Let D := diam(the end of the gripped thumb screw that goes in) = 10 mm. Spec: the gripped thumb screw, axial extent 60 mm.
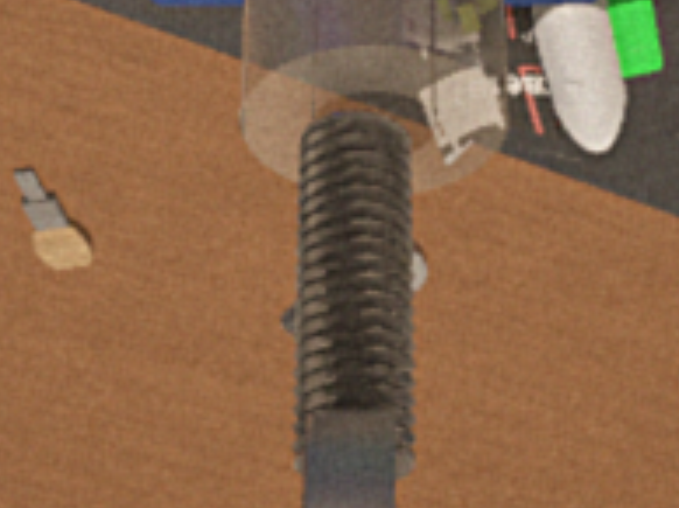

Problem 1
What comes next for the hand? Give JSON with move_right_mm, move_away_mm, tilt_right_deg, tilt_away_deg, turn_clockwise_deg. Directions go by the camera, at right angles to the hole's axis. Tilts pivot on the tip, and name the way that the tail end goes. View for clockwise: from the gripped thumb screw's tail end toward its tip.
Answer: {"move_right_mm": 1.7, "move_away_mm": 2.7, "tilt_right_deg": 0, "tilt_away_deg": 0, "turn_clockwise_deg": 0}
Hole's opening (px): (374, 127)
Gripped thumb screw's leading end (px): (355, 139)
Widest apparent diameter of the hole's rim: 124 px
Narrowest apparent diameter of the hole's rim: 70 px
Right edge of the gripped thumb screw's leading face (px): (410, 140)
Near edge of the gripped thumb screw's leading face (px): (354, 108)
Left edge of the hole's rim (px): (312, 126)
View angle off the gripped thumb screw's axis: 57.4°
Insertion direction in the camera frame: [0.00, -0.93, 0.36]
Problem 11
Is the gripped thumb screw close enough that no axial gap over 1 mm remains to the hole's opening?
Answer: No
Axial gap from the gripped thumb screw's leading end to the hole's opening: 3.0 mm
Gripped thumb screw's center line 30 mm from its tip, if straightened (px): (353, 467)
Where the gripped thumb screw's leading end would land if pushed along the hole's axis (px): (355, 110)
